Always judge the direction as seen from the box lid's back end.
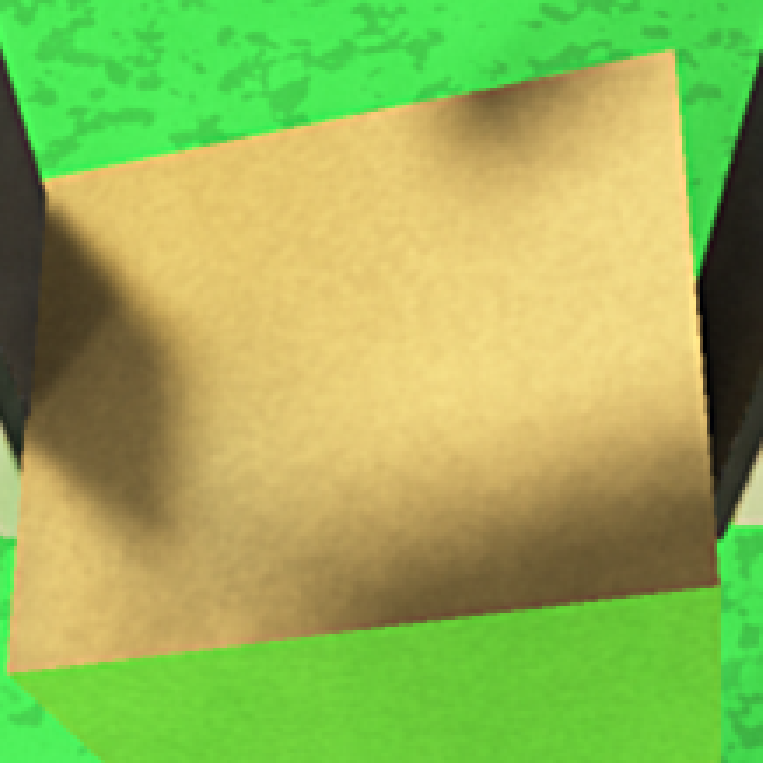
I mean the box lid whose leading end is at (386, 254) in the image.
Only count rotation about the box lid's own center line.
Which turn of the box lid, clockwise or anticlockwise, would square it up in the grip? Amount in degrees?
Clockwise, 12°
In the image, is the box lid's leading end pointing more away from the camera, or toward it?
Away
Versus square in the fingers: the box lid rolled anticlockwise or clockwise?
Anticlockwise
